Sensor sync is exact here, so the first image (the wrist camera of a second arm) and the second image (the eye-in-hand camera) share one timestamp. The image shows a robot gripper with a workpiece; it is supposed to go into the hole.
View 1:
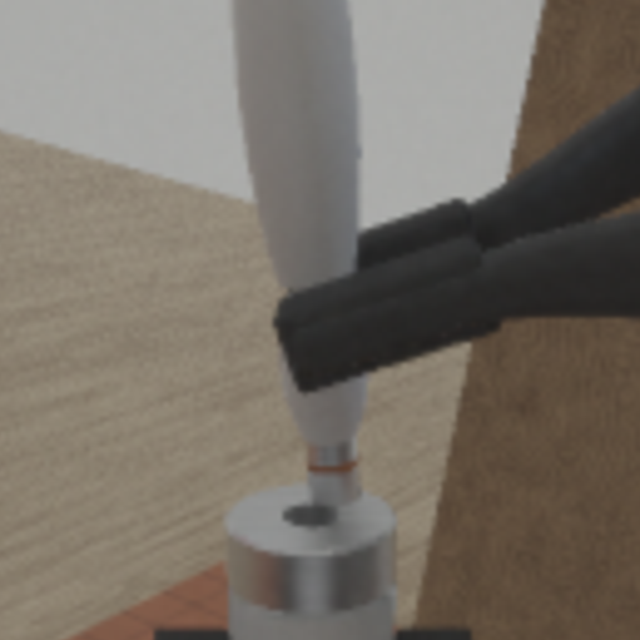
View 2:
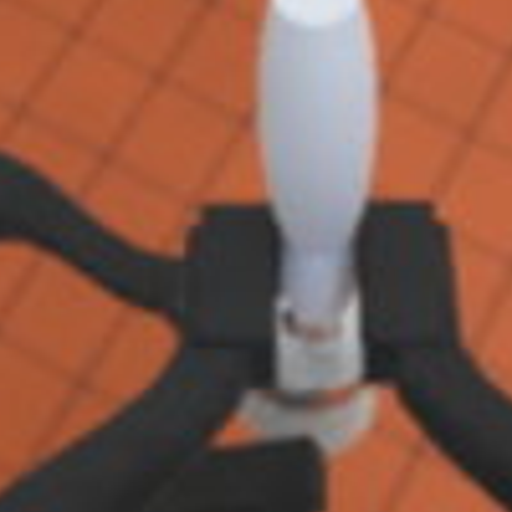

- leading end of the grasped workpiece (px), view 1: (336, 497)
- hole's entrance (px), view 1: (311, 515)
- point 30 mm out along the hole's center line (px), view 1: (308, 223)
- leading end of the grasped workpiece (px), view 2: (319, 334)
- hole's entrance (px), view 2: (307, 319)
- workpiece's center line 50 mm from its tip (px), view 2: (316, 58)
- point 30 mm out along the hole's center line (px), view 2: (308, 193)
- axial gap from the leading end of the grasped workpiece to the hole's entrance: 1.5 mm
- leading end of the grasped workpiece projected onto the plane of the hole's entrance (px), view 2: (318, 339)
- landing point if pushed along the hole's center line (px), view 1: (336, 510)

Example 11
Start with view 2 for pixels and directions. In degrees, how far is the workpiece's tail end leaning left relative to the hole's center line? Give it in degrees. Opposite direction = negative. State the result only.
1

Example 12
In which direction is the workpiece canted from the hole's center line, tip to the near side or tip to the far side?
near side

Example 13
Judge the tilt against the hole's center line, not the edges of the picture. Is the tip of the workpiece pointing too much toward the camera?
Yes

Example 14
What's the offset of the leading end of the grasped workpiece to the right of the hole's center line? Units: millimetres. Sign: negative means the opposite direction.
1.3

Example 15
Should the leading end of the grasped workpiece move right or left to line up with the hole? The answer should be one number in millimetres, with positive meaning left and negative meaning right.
1.3

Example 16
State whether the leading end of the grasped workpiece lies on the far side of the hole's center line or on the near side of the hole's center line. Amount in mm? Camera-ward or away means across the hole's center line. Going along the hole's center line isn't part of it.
near side, 2.5 mm

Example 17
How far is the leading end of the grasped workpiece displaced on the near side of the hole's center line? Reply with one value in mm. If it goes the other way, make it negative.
2.5

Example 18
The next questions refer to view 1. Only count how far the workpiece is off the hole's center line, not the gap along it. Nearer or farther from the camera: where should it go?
nearer

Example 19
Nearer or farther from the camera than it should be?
farther

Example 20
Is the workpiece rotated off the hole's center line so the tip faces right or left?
right

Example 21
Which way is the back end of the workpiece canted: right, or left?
It's canted left.
